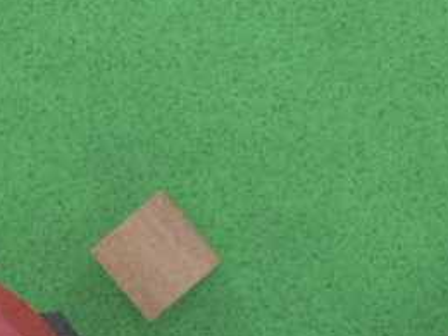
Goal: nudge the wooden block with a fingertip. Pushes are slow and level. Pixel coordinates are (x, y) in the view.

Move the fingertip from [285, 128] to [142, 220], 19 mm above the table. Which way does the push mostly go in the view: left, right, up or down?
left

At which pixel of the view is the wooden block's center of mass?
[158, 254]

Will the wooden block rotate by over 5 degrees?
Yes
